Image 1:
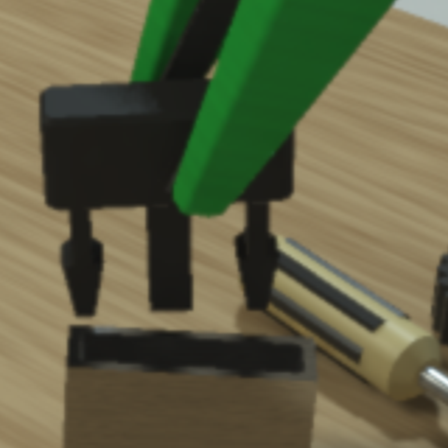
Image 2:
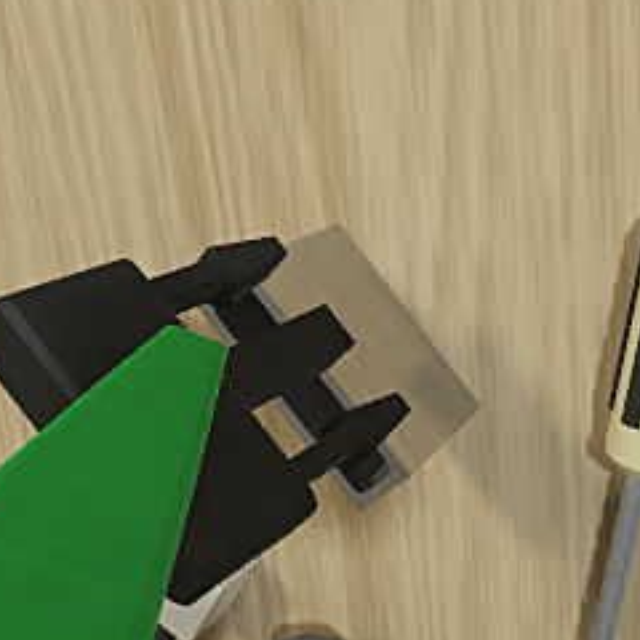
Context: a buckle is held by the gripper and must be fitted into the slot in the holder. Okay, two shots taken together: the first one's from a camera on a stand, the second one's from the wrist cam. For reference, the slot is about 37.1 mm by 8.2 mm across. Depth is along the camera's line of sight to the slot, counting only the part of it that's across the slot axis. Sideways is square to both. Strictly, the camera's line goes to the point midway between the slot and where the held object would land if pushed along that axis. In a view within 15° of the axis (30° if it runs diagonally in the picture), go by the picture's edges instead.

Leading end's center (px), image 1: [170, 299]
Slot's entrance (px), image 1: [191, 352]
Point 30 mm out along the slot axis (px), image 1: [202, 198]
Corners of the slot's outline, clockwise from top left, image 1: [79, 331], [303, 343], [305, 373], [77, 361]
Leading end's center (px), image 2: [329, 335]
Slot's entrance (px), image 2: [302, 389]
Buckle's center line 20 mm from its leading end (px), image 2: [233, 383]
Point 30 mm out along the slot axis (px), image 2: [179, 471]
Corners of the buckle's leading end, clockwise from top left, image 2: [273, 234], [412, 410], [384, 434], [249, 262]
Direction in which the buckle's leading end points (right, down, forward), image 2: [0.44, -0.32, 0.84]
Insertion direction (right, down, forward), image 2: [0.30, -0.31, 0.90]
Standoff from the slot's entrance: 2 mm
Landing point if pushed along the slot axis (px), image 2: [337, 330]
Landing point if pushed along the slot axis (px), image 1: [169, 310]
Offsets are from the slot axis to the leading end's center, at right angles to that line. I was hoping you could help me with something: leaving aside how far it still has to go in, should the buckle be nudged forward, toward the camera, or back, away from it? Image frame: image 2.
back
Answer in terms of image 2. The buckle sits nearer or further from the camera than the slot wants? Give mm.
Nearer, 11 mm.
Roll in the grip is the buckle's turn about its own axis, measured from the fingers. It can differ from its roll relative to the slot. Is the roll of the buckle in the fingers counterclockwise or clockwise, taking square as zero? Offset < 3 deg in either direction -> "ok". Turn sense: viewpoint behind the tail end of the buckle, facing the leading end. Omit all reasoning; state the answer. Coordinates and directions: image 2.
Clockwise
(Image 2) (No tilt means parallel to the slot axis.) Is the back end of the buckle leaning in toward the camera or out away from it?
away
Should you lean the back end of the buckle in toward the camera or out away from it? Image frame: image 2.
toward
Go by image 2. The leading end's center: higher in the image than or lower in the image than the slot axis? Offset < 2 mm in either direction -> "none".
Higher
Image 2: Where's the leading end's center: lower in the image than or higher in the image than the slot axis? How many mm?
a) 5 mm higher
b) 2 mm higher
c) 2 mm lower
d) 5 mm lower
a
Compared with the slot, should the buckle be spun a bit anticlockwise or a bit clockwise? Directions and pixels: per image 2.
clockwise
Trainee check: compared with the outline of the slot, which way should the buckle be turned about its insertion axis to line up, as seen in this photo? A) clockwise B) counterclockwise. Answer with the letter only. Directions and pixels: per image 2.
A
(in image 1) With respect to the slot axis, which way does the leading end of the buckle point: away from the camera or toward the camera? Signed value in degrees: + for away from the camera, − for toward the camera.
+8
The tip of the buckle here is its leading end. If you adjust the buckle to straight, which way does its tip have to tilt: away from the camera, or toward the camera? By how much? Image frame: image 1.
Toward the camera, 8 degrees
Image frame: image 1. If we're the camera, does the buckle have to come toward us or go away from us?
toward us
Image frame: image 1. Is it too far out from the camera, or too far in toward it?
Too far out from the camera, 12 mm.
